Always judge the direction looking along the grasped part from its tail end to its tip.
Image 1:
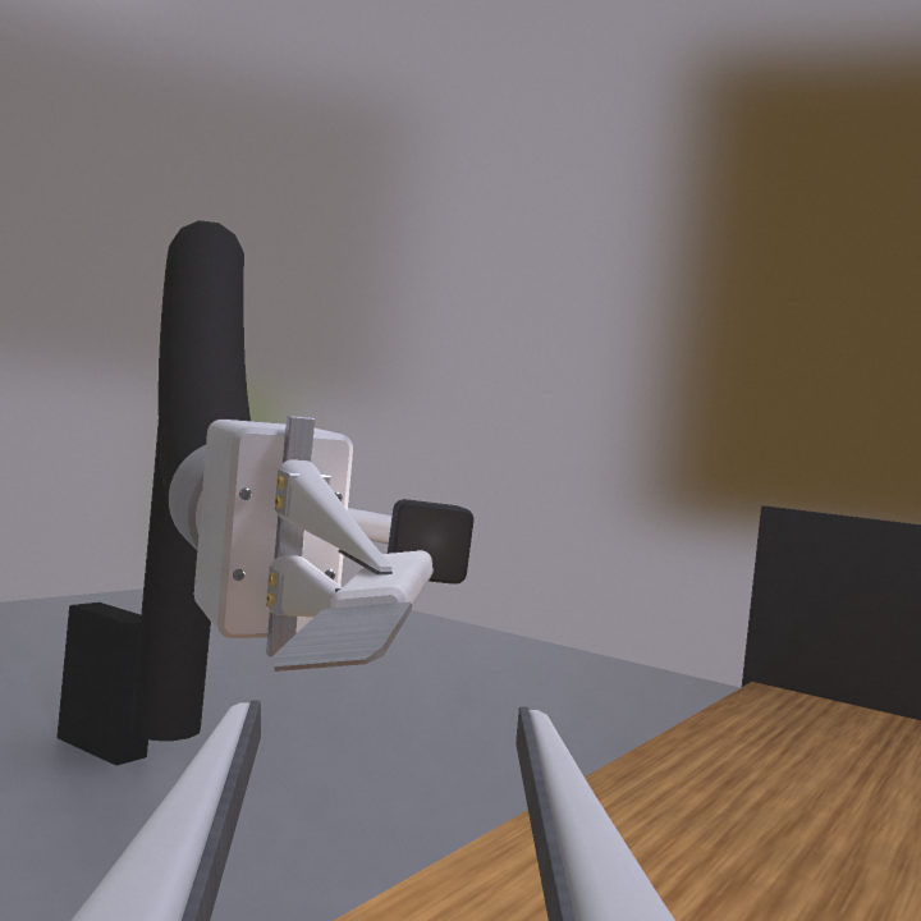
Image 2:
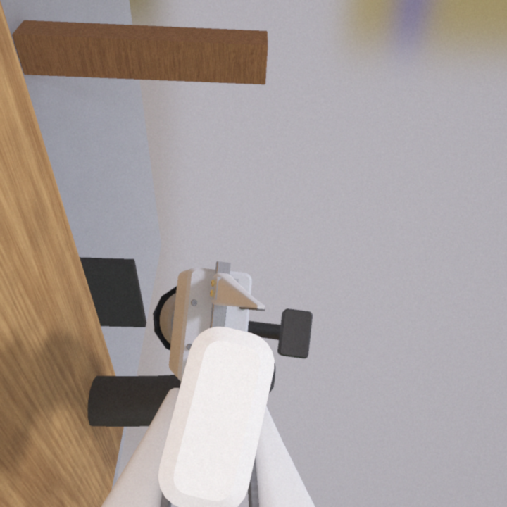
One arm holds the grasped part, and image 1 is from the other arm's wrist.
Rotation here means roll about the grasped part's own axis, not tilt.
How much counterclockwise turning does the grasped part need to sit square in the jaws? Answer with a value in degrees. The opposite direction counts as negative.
12
